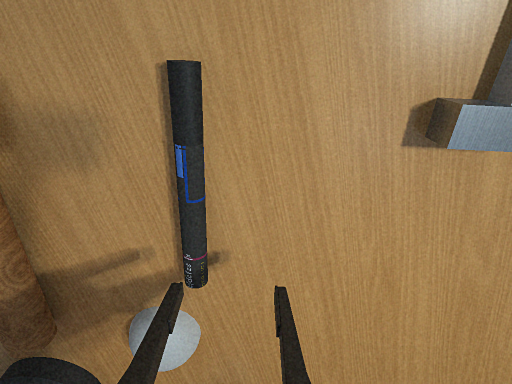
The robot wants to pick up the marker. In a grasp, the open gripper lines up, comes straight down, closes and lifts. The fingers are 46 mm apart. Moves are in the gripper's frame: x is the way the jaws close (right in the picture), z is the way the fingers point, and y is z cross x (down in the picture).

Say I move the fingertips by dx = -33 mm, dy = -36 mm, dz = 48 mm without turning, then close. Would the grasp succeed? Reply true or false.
true

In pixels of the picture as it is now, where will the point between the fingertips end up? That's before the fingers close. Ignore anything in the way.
(181, 182)

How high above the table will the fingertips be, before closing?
4 mm

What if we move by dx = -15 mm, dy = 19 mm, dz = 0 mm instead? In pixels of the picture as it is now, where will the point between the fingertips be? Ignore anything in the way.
(201, 316)

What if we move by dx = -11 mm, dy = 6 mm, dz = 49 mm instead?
(219, 240)
